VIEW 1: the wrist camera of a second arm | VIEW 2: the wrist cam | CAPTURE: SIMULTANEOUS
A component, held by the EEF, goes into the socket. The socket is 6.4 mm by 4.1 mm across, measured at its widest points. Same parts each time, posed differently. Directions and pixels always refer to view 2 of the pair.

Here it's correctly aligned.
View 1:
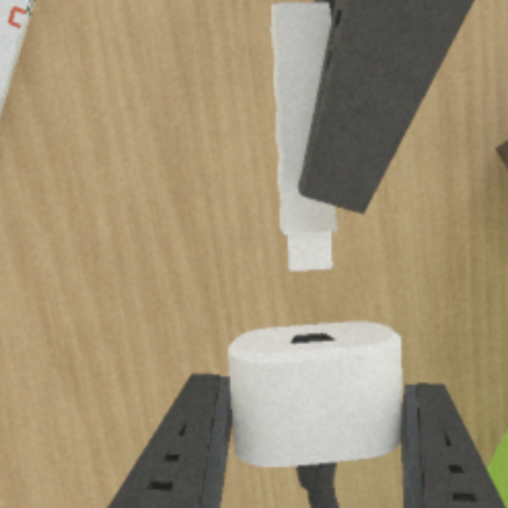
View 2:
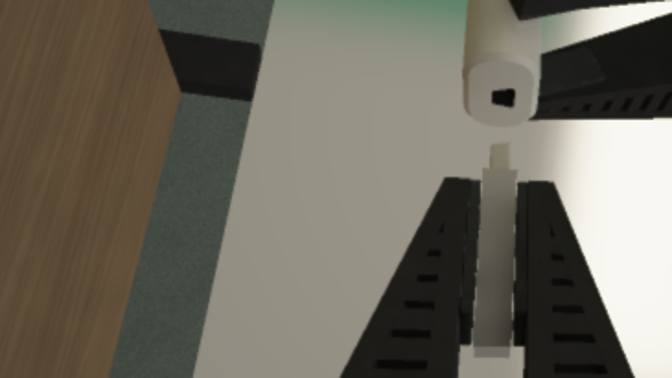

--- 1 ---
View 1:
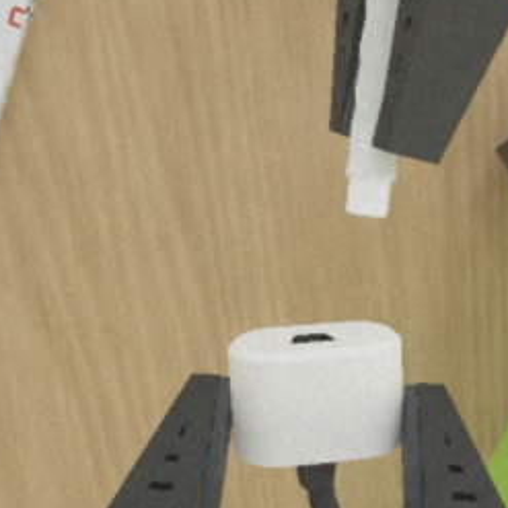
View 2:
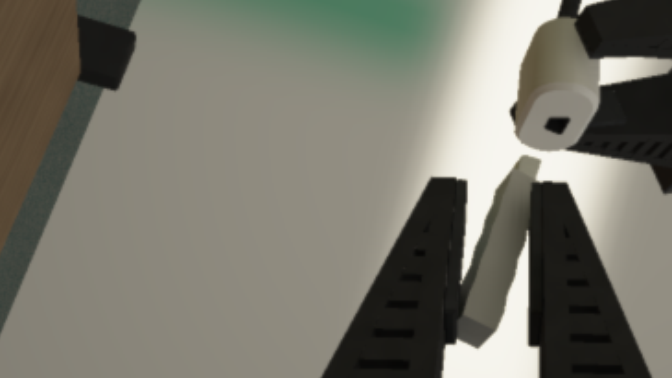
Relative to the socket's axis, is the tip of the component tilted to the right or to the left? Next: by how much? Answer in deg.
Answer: 10° right
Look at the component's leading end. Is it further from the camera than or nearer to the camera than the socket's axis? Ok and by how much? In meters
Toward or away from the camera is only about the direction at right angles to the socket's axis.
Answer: 0.0108 m nearer
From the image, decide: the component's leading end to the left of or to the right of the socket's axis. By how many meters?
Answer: 0.0049 m left
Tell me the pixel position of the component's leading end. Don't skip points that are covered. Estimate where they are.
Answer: [526, 164]

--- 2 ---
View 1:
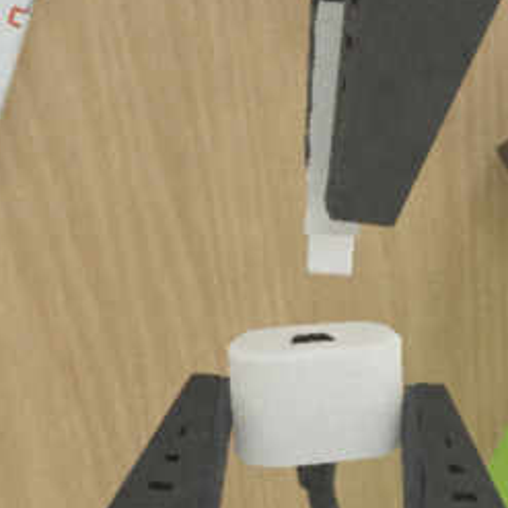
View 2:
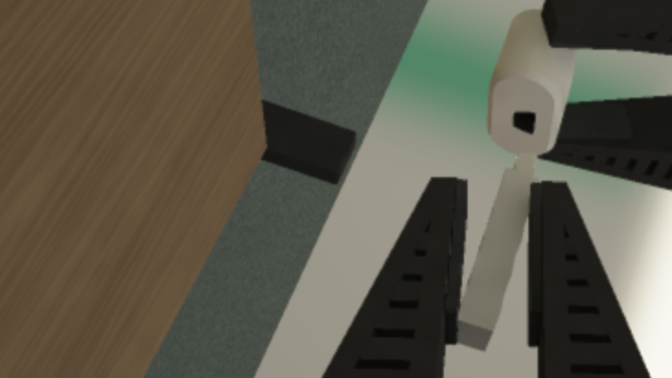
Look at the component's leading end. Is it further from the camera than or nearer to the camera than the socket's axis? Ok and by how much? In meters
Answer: 0.0025 m nearer
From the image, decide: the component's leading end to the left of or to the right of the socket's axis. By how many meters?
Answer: 0.0023 m right
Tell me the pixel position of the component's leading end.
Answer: [525, 162]
